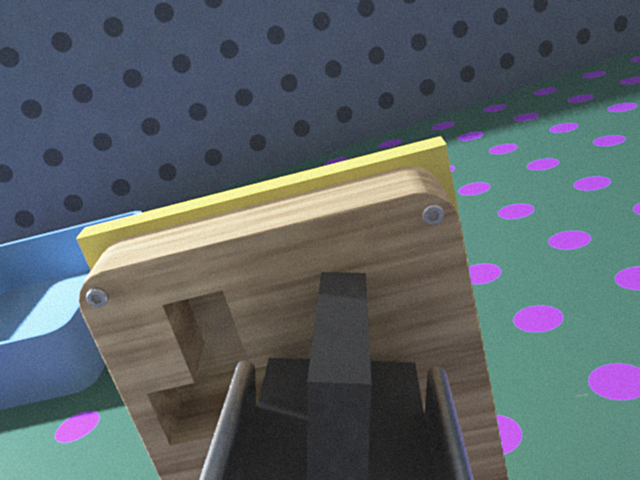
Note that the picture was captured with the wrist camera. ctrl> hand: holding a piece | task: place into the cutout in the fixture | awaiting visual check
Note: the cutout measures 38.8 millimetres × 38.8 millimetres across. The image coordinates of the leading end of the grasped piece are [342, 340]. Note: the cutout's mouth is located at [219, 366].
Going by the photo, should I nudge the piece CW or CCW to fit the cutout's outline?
Nudge it 15° CCW.
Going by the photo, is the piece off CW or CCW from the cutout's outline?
It's off 15° CW.
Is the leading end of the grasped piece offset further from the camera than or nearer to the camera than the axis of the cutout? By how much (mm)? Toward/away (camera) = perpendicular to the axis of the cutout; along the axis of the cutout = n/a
Nearer, 10.3 mm
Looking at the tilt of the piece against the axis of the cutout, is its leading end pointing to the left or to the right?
Right
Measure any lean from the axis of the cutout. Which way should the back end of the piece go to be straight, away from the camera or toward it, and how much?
Away from the camera, 4 degrees.
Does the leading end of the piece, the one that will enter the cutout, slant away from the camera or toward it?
away
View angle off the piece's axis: 28°
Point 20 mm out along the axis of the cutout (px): [207, 421]
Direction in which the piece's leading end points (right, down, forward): [0.05, -0.33, 0.94]
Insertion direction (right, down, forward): [-0.02, -0.40, 0.92]
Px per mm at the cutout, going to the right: 4.2
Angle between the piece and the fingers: 0°
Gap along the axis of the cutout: 1.8 mm
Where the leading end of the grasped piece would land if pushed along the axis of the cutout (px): [341, 336]
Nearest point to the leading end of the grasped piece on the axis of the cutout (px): [218, 371]
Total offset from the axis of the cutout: 30.2 mm
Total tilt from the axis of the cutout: 6°
